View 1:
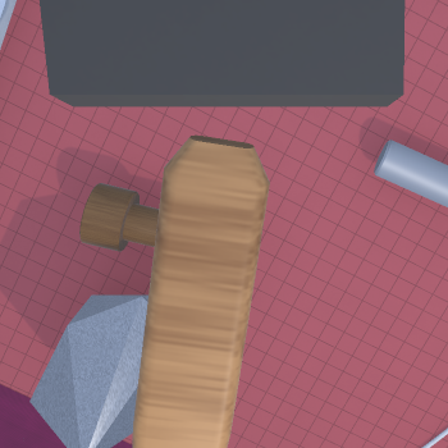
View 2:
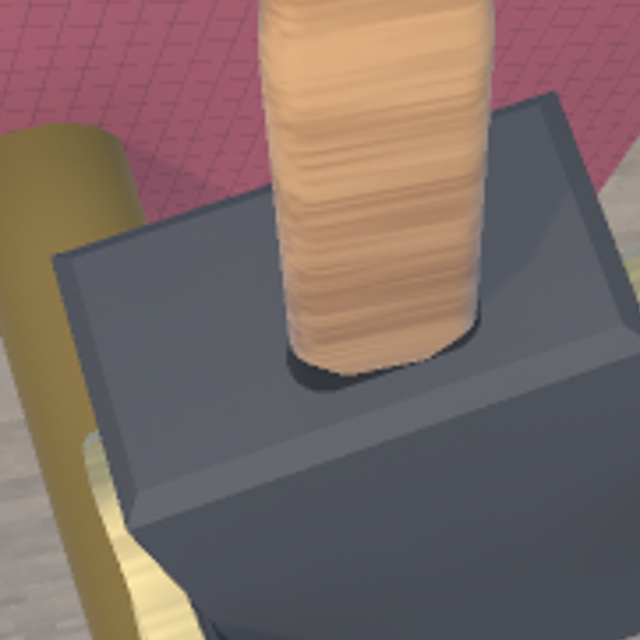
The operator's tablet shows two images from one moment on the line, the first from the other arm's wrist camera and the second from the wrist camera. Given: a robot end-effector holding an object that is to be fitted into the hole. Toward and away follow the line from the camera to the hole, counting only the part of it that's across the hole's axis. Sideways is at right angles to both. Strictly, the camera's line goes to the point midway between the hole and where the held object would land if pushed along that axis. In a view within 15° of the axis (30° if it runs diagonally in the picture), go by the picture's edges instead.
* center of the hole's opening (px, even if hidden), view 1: (224, 96)
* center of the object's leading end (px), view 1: (222, 141)
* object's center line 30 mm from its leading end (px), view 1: (189, 375)
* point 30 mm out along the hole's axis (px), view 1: (235, 331)
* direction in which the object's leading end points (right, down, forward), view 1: [0.18, -0.95, -0.24]
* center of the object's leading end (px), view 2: (384, 350)
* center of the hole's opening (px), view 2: (384, 334)
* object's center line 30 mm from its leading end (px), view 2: (379, 110)
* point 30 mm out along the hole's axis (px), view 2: (284, 120)
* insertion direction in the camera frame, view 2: [0.01, 0.38, 0.93]
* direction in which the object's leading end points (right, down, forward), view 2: [-0.16, 0.42, 0.89]
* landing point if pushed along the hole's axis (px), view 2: (396, 376)
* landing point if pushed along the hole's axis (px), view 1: (220, 103)
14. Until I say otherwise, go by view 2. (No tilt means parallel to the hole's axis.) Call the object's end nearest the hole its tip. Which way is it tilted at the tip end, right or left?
left
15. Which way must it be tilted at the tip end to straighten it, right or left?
right
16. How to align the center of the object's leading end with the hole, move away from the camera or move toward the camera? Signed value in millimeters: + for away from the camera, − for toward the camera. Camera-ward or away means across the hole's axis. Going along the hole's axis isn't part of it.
+3.3
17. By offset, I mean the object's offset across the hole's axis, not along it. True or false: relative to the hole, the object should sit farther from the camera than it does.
True
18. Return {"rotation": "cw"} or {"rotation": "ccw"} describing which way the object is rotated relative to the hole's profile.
{"rotation": "cw"}
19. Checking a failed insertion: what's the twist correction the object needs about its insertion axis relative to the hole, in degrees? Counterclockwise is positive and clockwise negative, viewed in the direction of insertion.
3°
